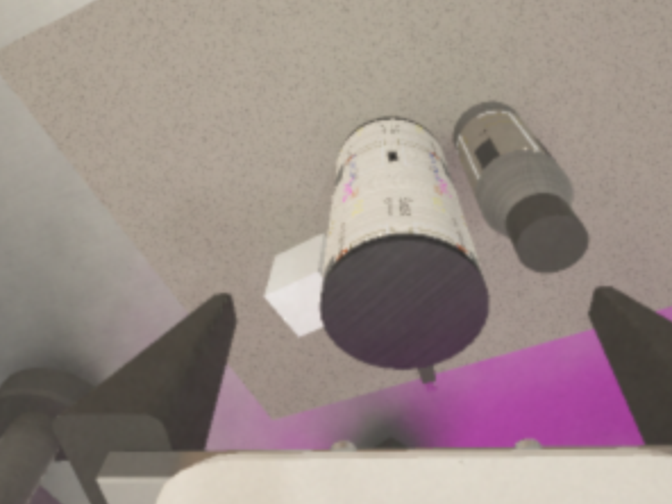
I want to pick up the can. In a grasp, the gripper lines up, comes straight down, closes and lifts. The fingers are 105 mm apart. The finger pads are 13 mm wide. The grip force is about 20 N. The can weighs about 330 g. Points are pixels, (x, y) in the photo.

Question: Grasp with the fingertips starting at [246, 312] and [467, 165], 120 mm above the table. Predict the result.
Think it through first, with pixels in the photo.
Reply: Way in: clear.
The fingers overlap it by 2 mm from their tips.
They meet a corner or a slope.
That's too steep for friction to hold.
Answer: It slips out as the fingers close.
